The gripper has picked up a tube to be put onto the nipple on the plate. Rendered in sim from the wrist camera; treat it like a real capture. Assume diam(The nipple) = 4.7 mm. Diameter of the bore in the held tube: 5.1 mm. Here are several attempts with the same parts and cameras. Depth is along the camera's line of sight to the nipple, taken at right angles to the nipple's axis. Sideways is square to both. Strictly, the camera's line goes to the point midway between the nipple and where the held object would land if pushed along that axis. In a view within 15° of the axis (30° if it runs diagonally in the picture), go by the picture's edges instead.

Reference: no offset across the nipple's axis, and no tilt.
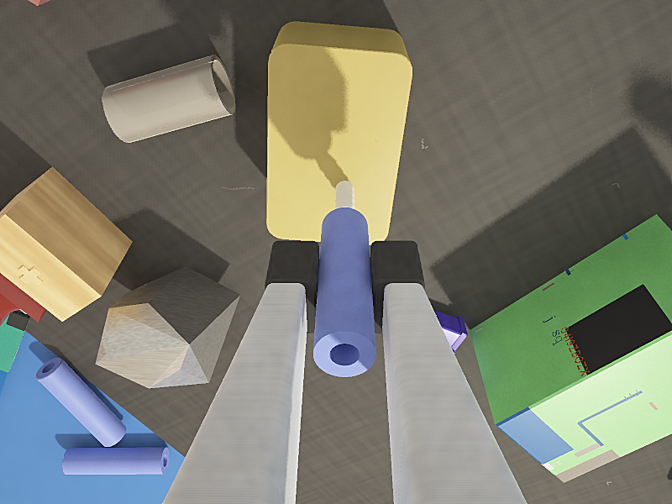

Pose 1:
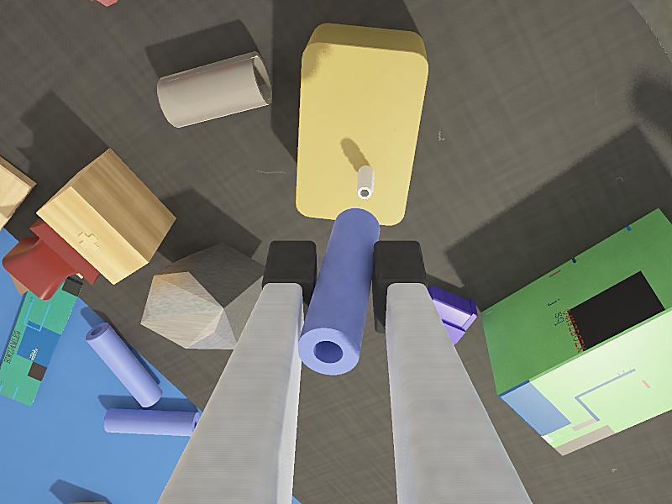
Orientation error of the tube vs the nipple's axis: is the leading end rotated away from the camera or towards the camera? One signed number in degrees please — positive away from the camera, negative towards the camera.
0
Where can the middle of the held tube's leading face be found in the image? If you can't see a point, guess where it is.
[356, 227]
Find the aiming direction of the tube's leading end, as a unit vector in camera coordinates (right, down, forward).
[0.15, -0.54, 0.83]
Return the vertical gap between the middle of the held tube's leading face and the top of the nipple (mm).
24.9

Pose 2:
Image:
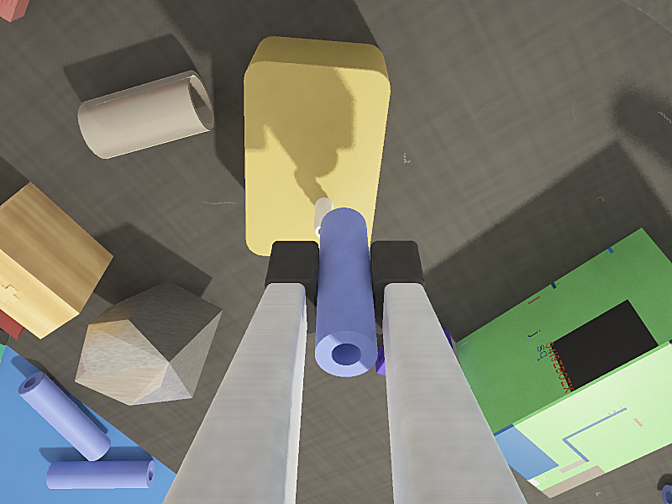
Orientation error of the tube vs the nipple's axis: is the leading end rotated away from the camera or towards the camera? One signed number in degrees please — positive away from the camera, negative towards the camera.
0
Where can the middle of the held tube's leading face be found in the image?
[343, 227]
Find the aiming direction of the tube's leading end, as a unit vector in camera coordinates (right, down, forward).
[0.00, -0.56, 0.83]
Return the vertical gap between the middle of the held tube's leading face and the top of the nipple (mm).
2.2

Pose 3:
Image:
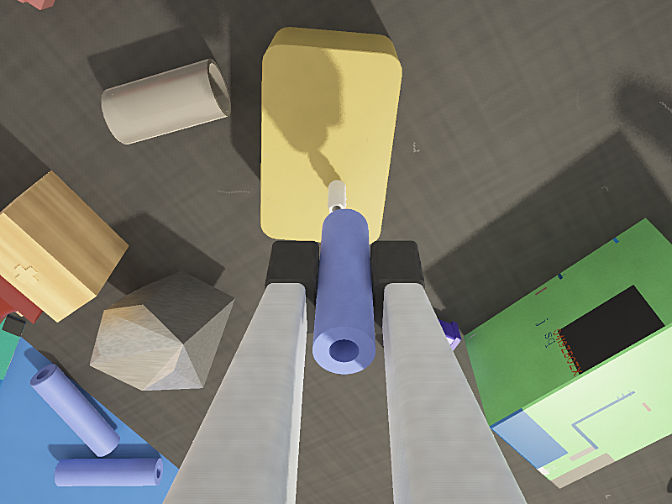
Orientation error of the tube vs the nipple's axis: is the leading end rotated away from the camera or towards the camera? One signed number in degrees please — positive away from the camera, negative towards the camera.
-1
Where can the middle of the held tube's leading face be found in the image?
[345, 228]
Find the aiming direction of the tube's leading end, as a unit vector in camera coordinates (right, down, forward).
[0.02, -0.53, 0.85]
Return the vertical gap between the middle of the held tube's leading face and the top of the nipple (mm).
8.8

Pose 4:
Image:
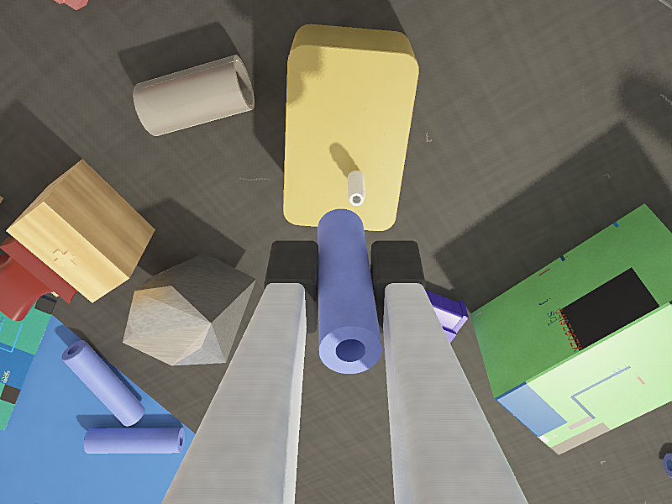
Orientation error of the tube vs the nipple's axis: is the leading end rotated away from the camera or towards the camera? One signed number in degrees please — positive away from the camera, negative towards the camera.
2
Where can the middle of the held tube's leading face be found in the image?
[340, 228]
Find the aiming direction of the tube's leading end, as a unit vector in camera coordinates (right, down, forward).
[-0.03, -0.53, 0.85]
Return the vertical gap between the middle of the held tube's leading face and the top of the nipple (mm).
19.2

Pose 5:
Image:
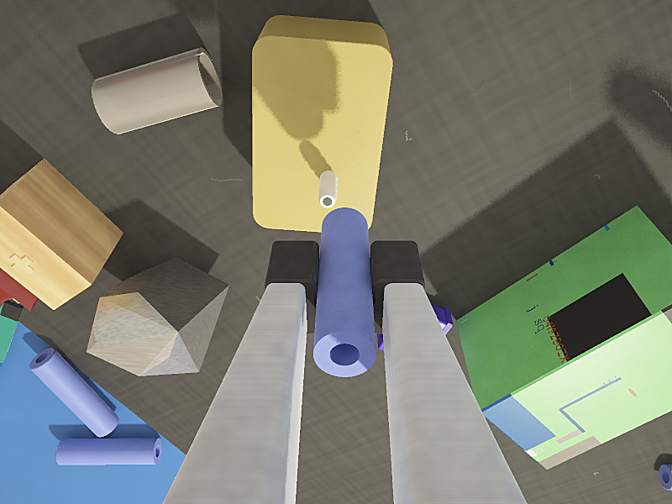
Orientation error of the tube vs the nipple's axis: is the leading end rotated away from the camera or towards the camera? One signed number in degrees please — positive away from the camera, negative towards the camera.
0
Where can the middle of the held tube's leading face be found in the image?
[344, 226]
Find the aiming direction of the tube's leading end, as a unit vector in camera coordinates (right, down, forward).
[0.01, -0.56, 0.83]
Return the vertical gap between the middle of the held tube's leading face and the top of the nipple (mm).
10.7

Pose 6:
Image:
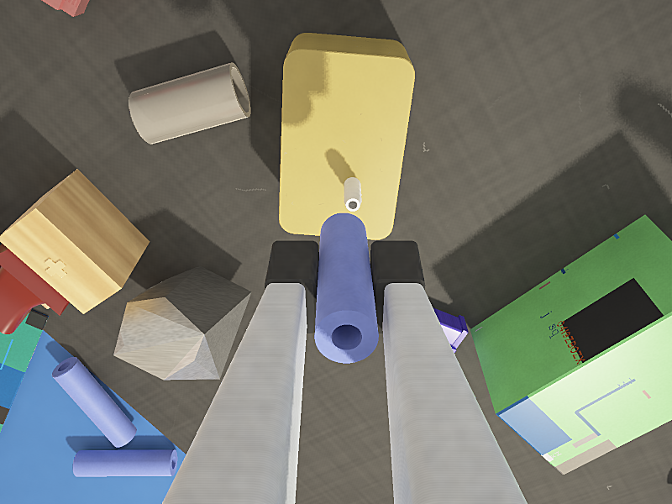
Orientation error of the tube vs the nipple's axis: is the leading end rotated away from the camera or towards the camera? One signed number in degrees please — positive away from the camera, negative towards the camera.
4
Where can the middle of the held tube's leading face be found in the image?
[343, 233]
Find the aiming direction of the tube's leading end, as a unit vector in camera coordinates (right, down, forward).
[0.00, -0.45, 0.90]
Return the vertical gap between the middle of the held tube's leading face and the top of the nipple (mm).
16.6

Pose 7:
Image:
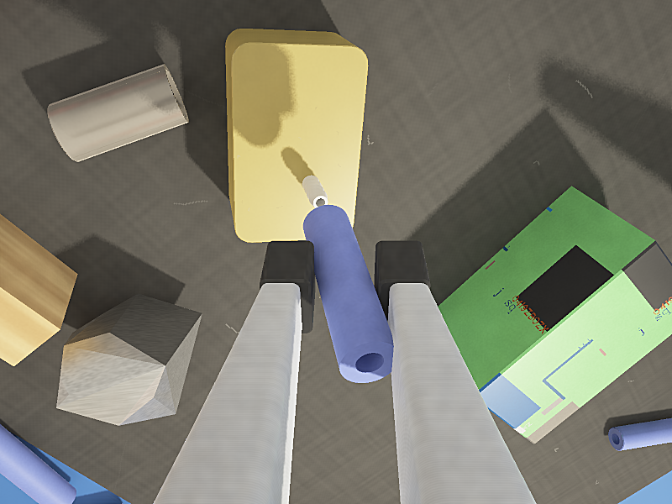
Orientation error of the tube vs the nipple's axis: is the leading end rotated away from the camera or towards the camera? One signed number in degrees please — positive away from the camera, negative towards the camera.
-8
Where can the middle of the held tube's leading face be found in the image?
[325, 223]
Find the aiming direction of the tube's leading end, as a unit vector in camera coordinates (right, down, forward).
[-0.20, -0.62, 0.76]
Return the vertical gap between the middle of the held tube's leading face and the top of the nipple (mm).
11.3
